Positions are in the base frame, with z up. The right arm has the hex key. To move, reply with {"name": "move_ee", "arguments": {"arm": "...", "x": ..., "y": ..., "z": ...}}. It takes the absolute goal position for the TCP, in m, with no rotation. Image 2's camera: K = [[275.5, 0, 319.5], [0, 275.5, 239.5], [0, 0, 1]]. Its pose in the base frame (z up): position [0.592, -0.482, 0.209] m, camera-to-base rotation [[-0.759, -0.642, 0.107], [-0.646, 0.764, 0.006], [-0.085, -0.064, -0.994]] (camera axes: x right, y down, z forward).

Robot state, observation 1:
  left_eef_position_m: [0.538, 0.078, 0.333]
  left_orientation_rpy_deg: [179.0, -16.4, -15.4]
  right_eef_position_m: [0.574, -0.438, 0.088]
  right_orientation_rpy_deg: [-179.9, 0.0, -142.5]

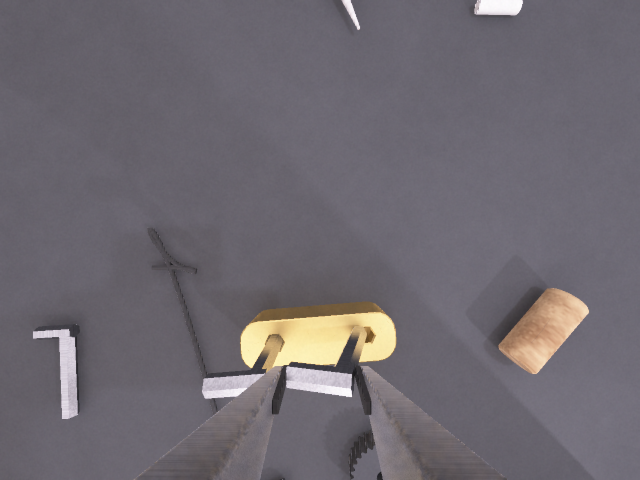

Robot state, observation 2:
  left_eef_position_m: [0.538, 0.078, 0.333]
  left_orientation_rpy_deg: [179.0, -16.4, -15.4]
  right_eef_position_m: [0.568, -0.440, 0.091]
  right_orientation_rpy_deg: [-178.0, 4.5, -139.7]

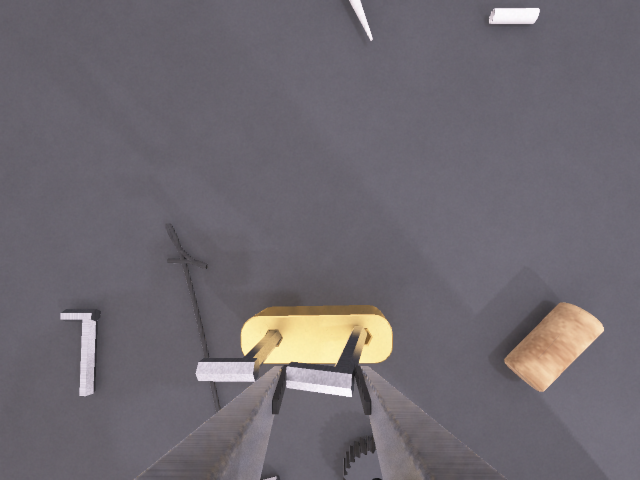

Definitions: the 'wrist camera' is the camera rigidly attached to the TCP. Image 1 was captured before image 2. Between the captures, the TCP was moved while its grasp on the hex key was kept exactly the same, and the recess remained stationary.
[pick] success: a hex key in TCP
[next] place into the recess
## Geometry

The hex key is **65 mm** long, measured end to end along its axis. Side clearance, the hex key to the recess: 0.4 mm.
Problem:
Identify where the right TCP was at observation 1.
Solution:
[0.574, -0.438, 0.088]

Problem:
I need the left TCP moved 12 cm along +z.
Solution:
{"name": "move_ee", "arguments": {"arm": "left", "x": 0.538, "y": 0.078, "z": 0.453}}
